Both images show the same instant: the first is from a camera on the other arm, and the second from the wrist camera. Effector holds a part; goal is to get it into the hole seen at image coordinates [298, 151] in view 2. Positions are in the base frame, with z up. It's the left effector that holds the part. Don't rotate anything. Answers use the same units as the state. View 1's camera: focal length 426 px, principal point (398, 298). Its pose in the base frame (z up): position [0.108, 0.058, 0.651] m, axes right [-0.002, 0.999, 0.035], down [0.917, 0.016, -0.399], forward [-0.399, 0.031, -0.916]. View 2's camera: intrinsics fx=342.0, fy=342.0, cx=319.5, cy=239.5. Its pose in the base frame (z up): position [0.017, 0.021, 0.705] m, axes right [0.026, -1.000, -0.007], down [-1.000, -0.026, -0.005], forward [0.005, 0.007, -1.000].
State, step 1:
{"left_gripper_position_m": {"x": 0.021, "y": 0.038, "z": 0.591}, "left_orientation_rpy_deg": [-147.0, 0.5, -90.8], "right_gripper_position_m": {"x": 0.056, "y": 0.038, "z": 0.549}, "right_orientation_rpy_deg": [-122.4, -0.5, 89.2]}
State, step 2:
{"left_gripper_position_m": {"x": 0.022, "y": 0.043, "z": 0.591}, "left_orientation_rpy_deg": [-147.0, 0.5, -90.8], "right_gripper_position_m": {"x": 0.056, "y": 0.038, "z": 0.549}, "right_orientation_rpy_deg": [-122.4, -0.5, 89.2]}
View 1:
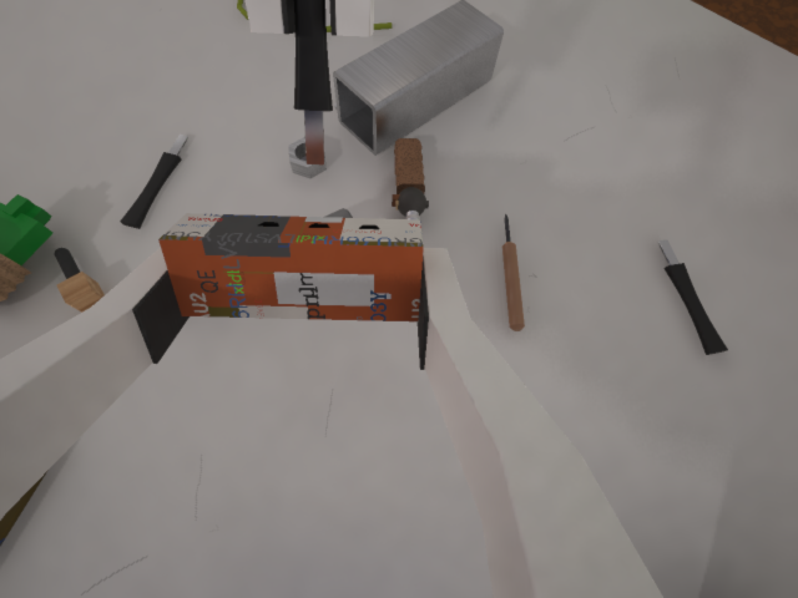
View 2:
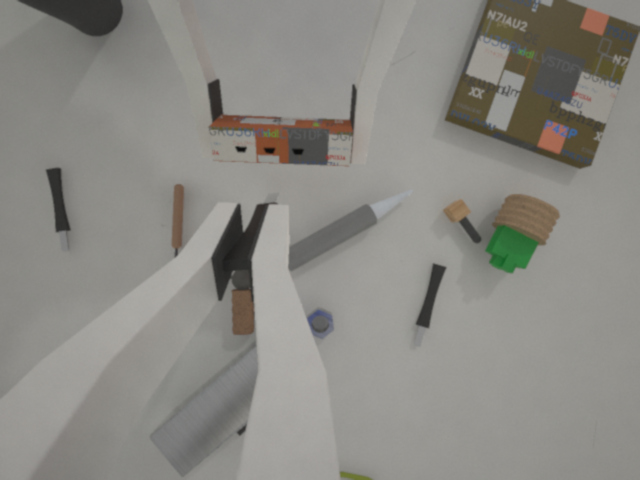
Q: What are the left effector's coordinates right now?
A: {"x": 0.022, "y": 0.043, "z": 0.591}
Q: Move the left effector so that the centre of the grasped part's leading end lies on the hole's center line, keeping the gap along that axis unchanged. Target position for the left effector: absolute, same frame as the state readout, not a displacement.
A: {"x": 0.035, "y": 0.034, "z": 0.599}
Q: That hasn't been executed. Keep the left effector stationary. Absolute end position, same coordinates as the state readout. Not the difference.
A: {"x": 0.022, "y": 0.043, "z": 0.591}
